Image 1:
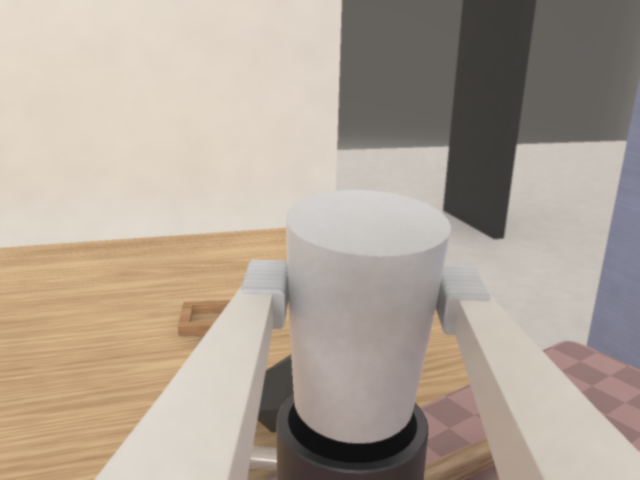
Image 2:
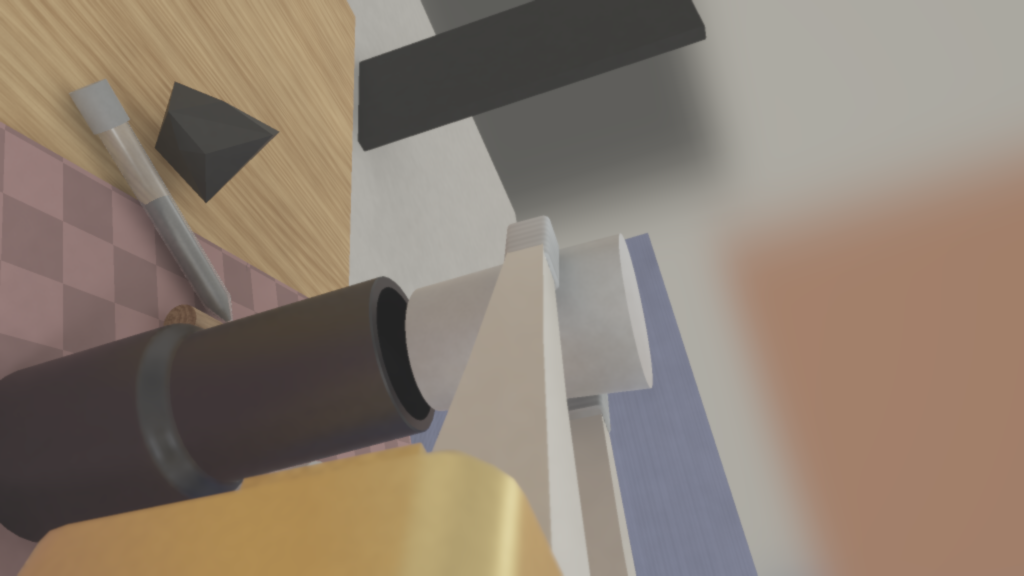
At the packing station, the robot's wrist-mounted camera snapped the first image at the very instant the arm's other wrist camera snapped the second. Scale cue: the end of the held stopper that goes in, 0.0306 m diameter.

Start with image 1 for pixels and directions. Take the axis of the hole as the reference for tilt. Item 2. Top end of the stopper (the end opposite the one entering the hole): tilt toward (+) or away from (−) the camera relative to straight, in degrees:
6°

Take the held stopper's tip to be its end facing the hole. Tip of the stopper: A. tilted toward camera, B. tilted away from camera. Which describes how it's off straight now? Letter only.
B

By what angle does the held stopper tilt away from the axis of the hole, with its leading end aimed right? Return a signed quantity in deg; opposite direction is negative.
-1

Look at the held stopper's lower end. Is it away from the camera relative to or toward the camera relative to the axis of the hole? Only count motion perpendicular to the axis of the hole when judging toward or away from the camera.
toward

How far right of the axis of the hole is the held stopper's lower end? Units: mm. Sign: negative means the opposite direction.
0.1

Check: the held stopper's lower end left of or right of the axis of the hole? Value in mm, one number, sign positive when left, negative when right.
-0.1
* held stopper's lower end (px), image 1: [353, 398]
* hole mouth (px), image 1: [352, 418]
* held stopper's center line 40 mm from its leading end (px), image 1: [365, 244]
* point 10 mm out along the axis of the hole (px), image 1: [354, 382]
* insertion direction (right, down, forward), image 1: [-0.02, 0.94, 0.34]
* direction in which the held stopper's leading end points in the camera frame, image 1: [-0.04, 0.90, 0.44]
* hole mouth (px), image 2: [406, 352]
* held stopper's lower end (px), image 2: [432, 348]
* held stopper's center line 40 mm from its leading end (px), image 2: [609, 315]
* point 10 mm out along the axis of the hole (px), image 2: [447, 341]
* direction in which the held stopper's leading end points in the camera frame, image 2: [-0.95, 0.19, 0.24]
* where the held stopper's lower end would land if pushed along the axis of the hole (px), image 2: [405, 356]
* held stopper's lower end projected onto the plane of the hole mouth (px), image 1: [352, 421]

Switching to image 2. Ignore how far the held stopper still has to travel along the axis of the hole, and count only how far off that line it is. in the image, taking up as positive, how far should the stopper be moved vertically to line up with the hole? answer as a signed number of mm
+0.7 mm
